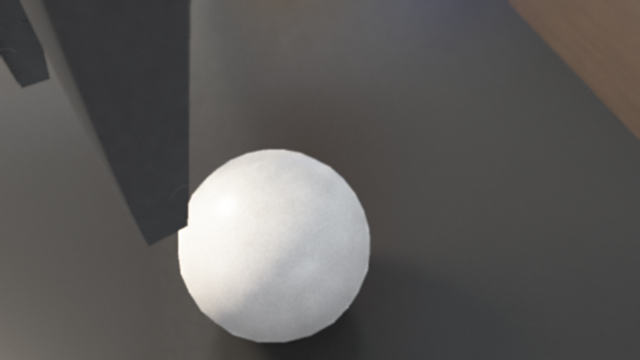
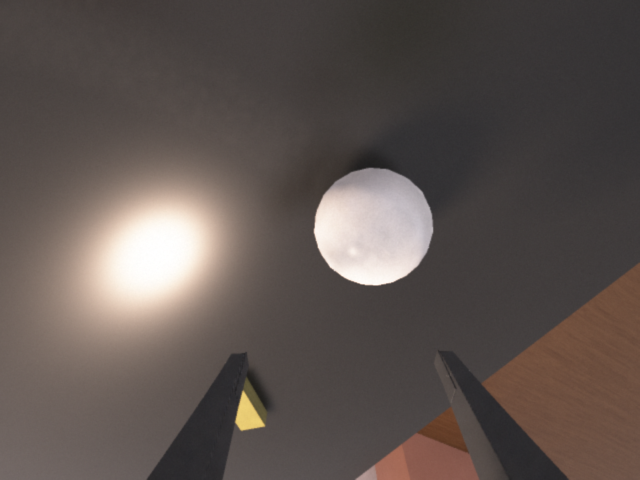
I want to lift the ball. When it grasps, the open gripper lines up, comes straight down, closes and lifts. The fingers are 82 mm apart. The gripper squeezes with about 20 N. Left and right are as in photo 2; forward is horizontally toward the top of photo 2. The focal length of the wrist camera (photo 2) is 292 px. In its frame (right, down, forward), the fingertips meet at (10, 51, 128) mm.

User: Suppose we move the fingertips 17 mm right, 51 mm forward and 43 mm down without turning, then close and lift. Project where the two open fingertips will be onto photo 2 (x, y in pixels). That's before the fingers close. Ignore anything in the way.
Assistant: (288, 213) and (456, 212)

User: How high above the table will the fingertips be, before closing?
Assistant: 36 mm

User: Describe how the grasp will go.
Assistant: It's held firmly, and lifts cleanly.

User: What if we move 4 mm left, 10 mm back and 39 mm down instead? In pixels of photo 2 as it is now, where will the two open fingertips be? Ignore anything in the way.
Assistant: (257, 313) and (400, 312)
